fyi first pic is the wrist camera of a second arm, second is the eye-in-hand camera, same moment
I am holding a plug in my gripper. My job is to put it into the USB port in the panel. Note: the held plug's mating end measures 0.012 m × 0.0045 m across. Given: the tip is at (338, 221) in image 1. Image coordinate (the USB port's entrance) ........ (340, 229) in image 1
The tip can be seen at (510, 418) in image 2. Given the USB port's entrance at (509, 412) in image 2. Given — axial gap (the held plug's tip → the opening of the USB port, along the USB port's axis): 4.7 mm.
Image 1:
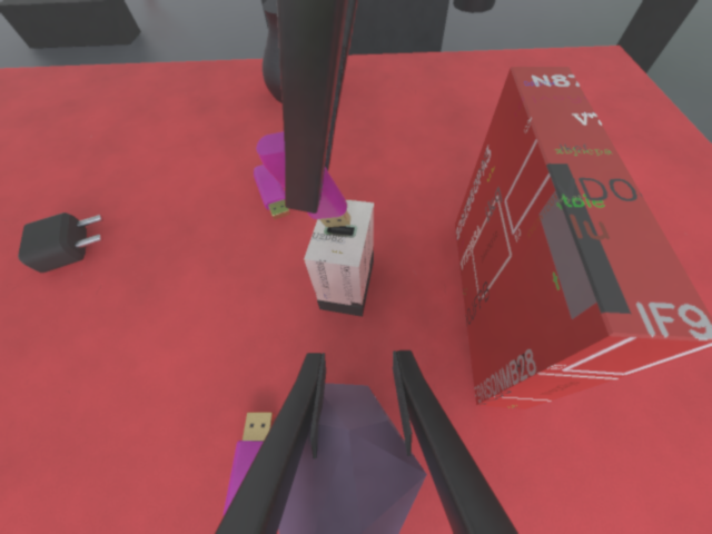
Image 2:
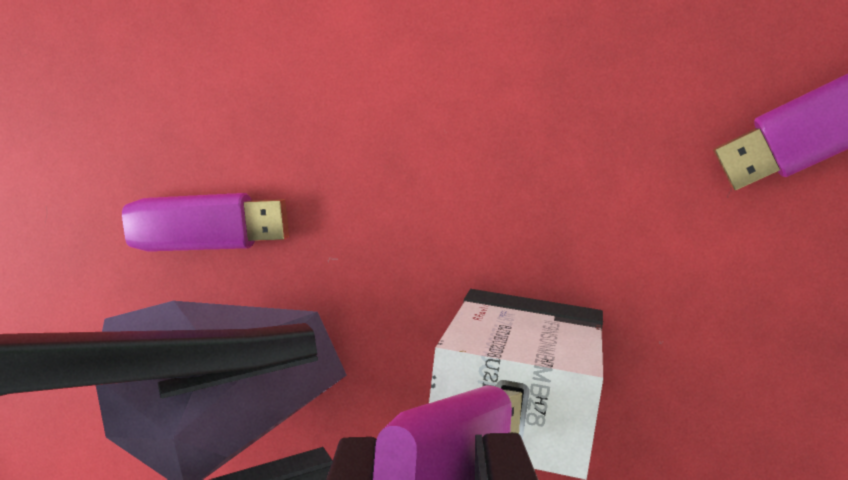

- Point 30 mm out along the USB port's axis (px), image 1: (334, 180)
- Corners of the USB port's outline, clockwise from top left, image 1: (328, 223), (355, 227), (352, 236), (325, 232)
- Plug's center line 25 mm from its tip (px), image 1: (315, 192)
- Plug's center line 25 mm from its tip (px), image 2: (465, 438)
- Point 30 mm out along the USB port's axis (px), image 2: (491, 478)
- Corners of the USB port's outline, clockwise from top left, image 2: (501, 384), (524, 388), (517, 440), (494, 436)
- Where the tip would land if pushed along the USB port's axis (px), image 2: (512, 409)
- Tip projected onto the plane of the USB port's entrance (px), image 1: (339, 228)
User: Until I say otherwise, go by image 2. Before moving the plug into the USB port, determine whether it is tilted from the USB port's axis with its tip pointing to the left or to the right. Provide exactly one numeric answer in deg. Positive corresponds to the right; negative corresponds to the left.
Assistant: +17
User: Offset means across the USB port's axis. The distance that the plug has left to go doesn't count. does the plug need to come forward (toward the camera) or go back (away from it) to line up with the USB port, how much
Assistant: back, 0.9 mm
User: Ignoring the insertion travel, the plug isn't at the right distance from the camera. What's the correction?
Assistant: Move it farther from the camera.
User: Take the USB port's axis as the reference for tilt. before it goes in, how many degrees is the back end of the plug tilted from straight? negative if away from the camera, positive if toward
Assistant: +10°
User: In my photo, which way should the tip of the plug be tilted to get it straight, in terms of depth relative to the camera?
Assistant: Toward the camera
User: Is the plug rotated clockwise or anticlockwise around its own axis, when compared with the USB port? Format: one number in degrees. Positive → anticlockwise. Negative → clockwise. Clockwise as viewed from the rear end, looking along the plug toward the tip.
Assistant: +6
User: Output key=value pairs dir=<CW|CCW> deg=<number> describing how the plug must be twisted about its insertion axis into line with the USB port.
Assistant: dir=CW deg=6
